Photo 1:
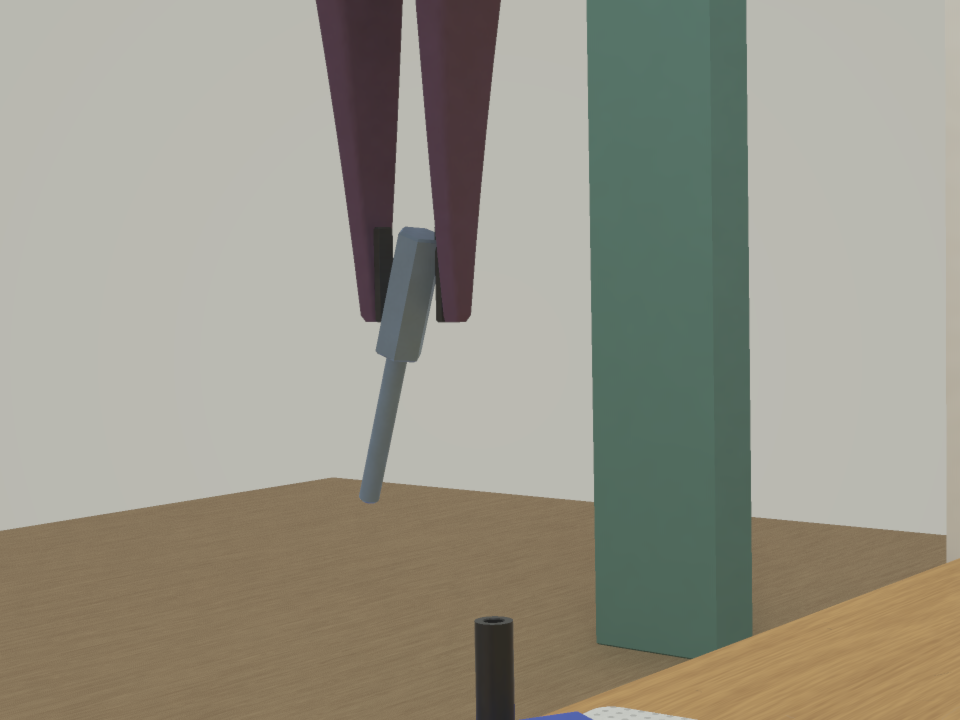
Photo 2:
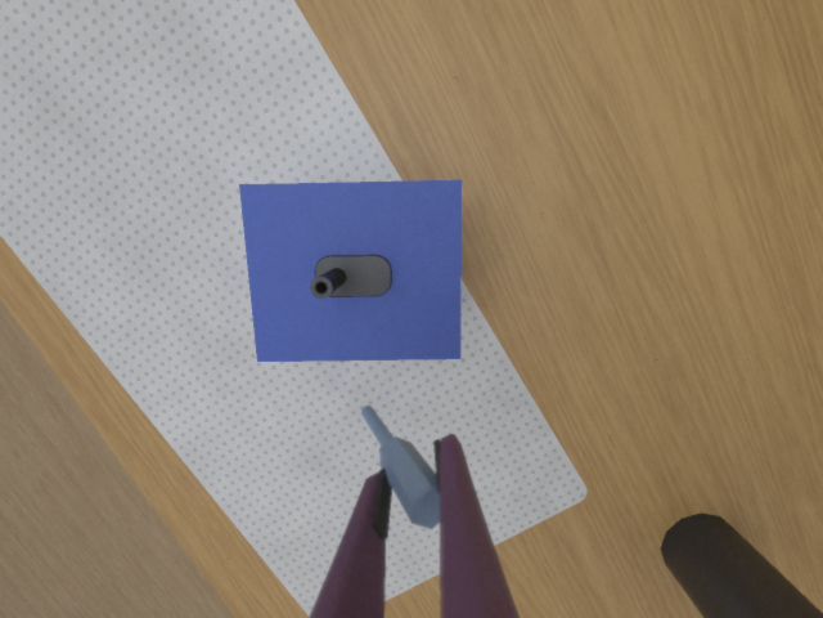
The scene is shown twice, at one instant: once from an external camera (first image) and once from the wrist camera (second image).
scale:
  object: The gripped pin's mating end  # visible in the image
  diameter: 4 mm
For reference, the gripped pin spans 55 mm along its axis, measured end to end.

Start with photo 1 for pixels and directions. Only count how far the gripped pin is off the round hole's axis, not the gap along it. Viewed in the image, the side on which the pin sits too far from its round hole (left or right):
Left
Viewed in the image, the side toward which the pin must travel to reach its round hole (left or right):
Right
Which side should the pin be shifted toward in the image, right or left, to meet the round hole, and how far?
Right, 25.2 mm
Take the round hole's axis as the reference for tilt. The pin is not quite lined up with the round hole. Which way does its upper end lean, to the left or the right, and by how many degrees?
To the right, 12°
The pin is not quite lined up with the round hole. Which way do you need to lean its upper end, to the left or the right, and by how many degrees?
To the left, 12°
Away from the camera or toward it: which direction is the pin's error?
Toward the camera.
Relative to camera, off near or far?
Near
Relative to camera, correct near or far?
Far
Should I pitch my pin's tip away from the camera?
No.
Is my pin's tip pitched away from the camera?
Yes.
